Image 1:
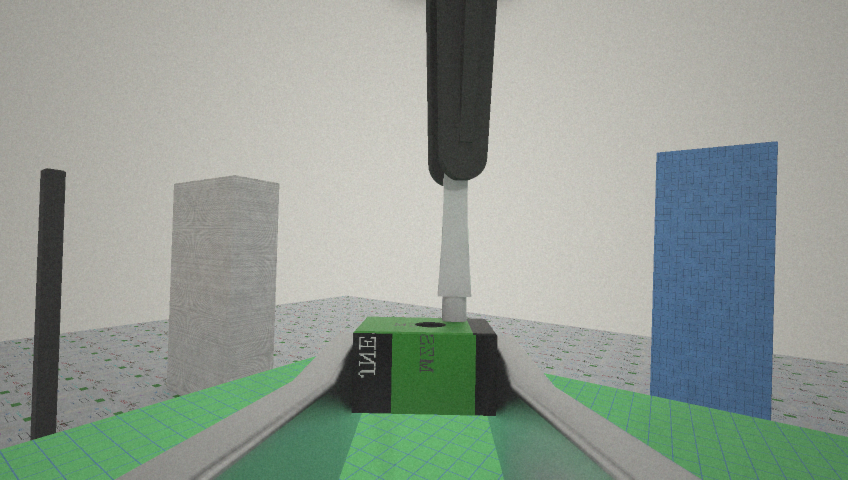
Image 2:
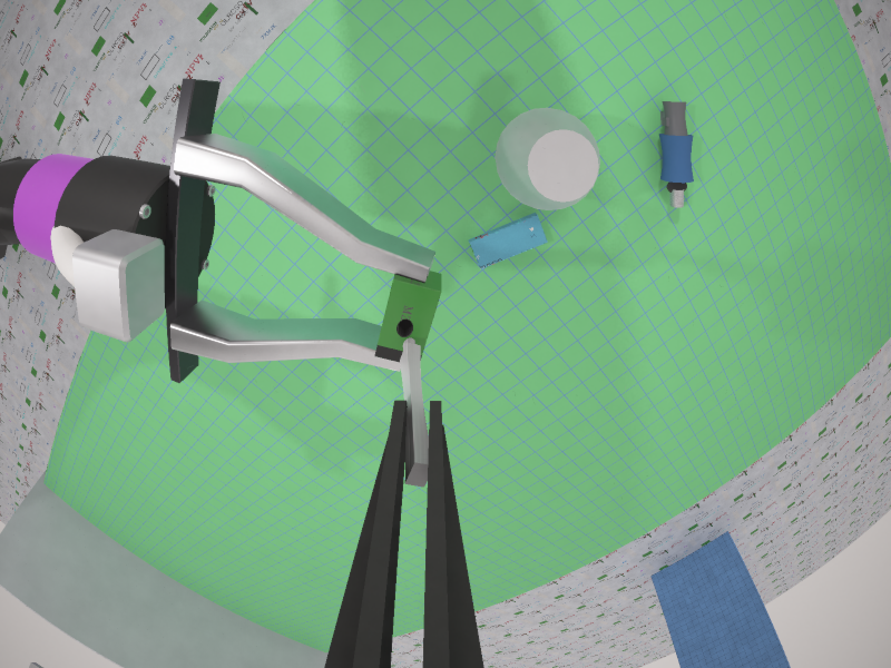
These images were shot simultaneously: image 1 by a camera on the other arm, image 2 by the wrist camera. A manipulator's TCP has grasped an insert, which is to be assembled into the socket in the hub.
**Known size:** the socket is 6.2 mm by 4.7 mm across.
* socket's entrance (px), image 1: (430, 324)
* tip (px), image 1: (454, 320)
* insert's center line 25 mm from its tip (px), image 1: (455, 210)
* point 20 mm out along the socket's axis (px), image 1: (432, 232)
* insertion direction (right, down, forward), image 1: [-0.02, 1.00, 0.00]
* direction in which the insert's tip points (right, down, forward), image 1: [-0.02, 0.99, -0.10]
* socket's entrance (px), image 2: (404, 328)
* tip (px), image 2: (409, 344)
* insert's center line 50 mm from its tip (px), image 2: (418, 457)
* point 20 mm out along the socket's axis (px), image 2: (400, 361)
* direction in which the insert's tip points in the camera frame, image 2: [-0.10, -0.48, 0.87]
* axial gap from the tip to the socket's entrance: 0.000 m
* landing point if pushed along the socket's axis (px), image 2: (409, 344)
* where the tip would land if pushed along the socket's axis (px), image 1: (454, 322)
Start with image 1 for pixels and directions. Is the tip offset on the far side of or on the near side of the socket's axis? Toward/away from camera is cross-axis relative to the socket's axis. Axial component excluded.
far side
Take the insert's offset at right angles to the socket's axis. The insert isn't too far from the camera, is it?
Yes, it is.
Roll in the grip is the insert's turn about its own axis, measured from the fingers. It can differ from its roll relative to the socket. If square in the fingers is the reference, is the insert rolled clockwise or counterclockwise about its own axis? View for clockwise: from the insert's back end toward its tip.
clockwise
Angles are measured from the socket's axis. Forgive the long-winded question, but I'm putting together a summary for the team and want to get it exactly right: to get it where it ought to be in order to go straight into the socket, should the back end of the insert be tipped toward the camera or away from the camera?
Toward
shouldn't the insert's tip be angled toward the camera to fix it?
no
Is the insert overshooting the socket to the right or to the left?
right
